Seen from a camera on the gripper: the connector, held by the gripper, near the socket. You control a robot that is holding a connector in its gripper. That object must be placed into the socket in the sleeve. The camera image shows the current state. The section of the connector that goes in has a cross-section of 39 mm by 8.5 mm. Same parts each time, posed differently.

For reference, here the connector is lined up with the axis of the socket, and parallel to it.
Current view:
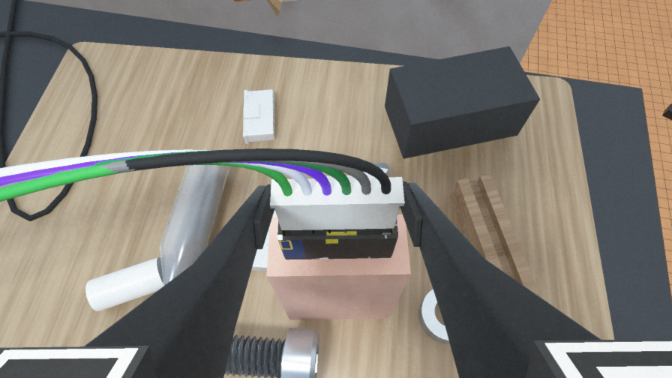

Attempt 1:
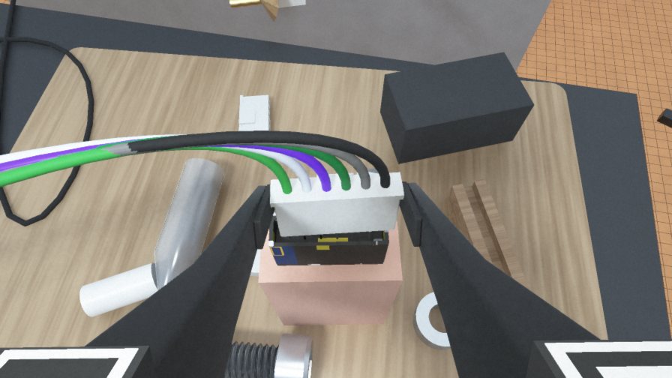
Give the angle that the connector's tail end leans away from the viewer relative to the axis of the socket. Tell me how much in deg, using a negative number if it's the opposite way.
8

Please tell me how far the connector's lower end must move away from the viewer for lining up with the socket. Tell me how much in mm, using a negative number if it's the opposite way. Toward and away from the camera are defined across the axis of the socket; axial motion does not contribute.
0
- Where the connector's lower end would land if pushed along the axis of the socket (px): (337, 230)

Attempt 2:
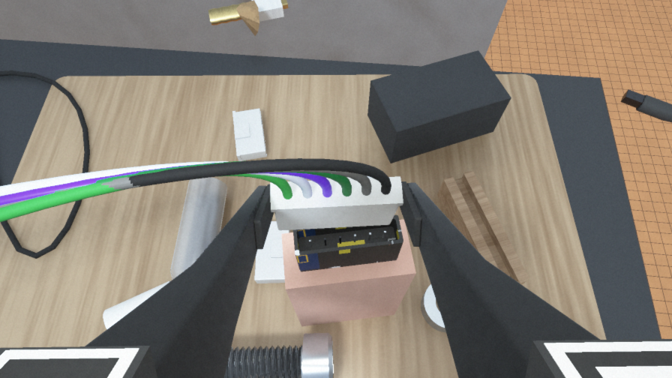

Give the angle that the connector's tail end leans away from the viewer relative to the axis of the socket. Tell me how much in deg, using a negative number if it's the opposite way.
-4

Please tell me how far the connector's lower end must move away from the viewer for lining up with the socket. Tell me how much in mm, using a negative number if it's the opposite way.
2
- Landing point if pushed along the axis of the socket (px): (334, 238)

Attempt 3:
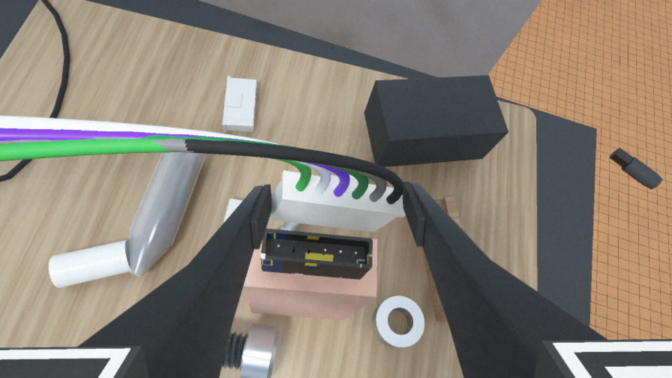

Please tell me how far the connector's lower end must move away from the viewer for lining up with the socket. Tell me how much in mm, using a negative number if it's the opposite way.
-6
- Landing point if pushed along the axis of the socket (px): (318, 231)

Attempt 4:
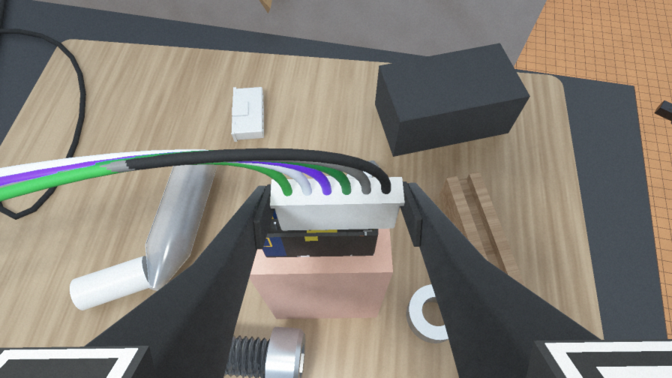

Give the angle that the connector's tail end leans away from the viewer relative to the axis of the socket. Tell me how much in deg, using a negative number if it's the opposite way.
0
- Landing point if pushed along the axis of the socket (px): (337, 220)

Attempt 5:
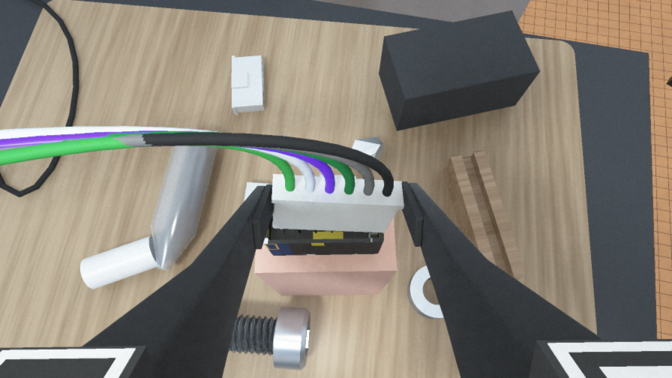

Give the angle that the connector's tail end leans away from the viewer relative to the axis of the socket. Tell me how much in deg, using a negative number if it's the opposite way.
10

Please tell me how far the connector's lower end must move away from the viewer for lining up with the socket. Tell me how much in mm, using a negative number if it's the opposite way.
-1
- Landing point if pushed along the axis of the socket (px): (329, 222)

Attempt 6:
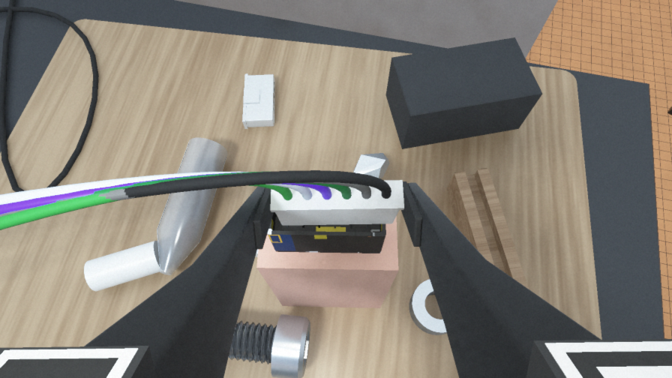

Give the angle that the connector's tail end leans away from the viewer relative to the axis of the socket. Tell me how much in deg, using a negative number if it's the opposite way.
-7

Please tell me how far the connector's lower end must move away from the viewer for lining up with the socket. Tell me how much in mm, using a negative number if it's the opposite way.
0
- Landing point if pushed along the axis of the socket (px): (337, 218)

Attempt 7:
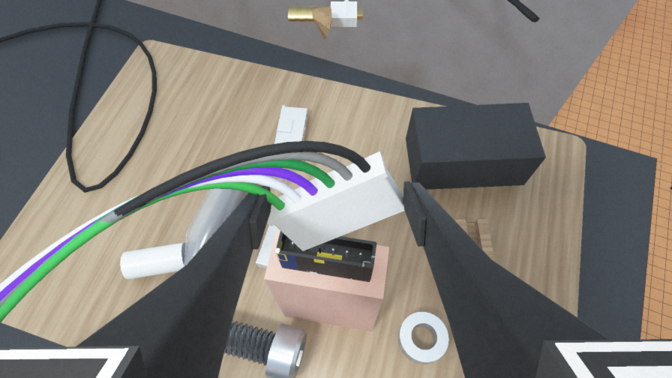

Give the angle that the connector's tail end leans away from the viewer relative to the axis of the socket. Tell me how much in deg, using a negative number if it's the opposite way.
12

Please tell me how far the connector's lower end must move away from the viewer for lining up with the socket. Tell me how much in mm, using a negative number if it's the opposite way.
6
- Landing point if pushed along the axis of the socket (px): (348, 260)
